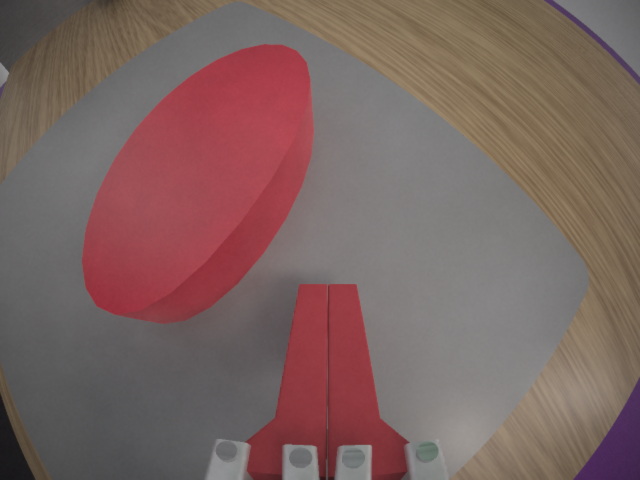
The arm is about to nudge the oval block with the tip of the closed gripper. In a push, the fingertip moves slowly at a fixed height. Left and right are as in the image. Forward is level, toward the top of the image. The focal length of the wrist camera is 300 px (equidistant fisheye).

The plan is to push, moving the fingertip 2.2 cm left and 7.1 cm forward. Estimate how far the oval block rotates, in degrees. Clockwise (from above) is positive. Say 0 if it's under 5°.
-26

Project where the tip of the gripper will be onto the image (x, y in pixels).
(278, 147)

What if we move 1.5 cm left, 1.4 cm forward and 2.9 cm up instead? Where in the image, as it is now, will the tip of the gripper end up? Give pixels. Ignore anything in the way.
(274, 249)

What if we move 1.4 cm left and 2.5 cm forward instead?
(290, 244)

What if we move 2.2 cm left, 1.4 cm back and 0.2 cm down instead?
(269, 345)
